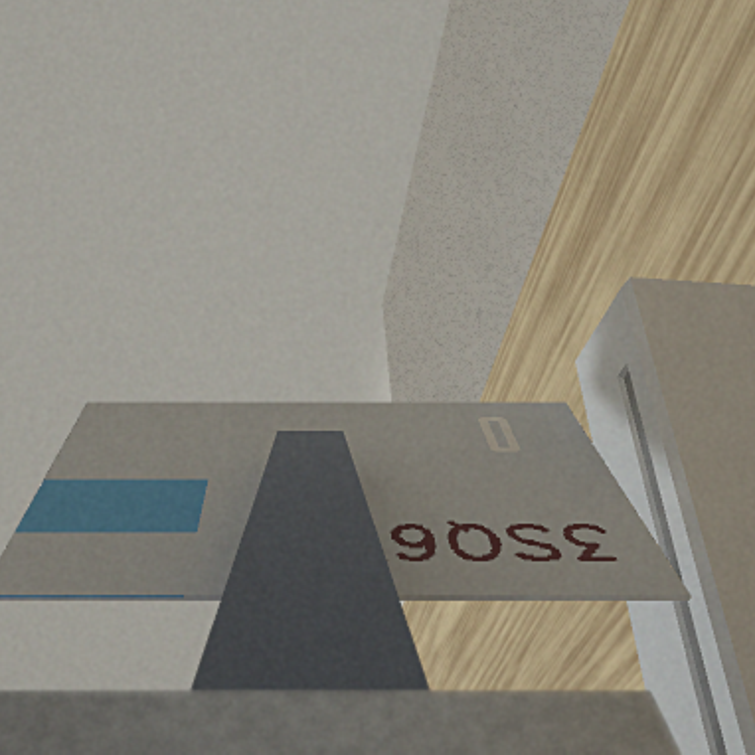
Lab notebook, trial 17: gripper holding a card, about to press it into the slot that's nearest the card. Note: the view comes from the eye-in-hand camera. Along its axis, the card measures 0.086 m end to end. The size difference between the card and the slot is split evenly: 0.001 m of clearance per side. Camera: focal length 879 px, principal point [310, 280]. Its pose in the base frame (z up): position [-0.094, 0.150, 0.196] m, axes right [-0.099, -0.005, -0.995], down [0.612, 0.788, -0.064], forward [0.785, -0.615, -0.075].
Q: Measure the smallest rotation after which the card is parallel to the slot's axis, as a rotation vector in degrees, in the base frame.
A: [0, -6, 0]
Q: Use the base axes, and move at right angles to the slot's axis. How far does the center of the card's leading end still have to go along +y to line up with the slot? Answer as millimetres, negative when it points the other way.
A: +8
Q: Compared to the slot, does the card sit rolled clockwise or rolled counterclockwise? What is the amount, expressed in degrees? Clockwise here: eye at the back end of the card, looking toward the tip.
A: Counterclockwise, 35°
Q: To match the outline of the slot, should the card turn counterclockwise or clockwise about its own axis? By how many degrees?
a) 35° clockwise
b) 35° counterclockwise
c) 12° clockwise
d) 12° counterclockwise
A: a
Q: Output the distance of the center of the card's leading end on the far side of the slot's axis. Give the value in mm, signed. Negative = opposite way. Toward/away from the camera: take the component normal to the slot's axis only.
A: +4
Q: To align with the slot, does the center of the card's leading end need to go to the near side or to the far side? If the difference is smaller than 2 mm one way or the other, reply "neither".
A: Near side
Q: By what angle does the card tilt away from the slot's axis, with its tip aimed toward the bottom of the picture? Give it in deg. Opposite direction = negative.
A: -3
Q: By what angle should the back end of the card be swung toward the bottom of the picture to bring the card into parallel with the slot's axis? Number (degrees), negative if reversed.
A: -3
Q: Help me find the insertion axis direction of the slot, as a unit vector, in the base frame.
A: [0.00, 0.00, -1.00]
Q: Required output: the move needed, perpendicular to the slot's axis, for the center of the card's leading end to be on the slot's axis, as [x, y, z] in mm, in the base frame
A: [-0.1, 8.4, 0.0]
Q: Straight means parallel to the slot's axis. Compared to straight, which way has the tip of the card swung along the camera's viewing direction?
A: Toward the camera
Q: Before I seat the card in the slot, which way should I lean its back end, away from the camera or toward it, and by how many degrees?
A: Toward the camera, by 5 degrees.
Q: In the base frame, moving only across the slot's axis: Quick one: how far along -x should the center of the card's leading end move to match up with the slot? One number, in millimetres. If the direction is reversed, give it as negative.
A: 0
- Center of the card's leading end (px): [616, 482]
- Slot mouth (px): [664, 538]
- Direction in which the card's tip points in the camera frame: [1.00, 0.00, 0.00]
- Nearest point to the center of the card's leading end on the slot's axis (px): [629, 536]
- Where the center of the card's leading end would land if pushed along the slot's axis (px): [650, 484]
